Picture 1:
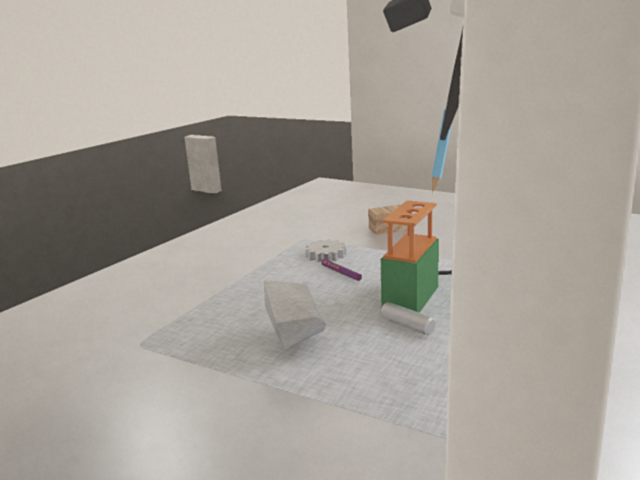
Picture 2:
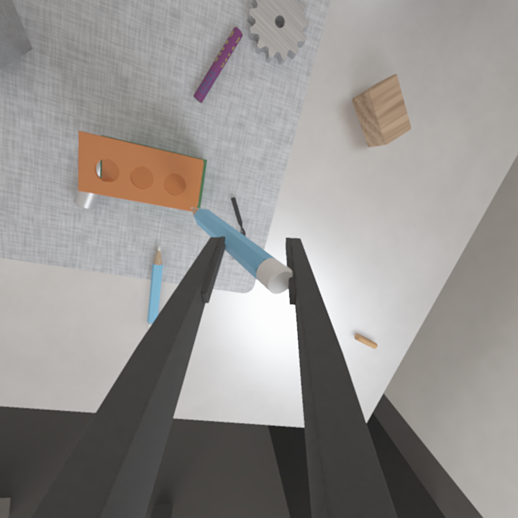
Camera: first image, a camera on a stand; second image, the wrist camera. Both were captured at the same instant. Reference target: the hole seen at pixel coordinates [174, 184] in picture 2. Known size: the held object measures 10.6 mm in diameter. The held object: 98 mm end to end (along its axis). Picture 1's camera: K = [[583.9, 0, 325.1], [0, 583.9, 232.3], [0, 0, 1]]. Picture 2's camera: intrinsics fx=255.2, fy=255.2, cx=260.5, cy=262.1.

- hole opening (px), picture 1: [418, 205]
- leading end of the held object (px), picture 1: [432, 195]
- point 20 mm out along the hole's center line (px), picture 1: [418, 186]
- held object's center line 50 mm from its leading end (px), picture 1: [441, 147]
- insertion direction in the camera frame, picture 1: [0.05, 0.94, 0.34]
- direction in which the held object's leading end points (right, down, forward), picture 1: [-0.18, 0.98, 0.04]
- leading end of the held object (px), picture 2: [191, 207]
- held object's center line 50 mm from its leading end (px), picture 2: [224, 234]
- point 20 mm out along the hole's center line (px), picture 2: [170, 186]
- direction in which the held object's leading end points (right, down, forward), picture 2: [-0.52, -0.42, 0.75]
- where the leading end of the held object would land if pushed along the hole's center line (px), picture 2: [192, 206]
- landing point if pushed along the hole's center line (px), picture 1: [432, 203]

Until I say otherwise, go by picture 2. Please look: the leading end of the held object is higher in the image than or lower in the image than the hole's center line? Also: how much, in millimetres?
lower, 14 mm

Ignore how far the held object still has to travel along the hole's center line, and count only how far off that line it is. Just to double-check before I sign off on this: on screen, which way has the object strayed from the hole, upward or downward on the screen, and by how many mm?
Downward, 14 mm

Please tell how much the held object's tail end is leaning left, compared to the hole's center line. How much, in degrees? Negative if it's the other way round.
-20

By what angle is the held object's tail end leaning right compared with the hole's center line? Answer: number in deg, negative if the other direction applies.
+20

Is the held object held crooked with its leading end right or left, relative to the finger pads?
left

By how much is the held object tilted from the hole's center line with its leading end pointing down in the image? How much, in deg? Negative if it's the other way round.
-8

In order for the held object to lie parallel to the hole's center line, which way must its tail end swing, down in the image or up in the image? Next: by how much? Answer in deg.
up, 8°

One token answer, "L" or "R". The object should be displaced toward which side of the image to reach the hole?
L

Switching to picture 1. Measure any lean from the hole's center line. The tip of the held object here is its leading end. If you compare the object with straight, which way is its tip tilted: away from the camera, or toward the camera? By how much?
Toward the camera, 19 degrees
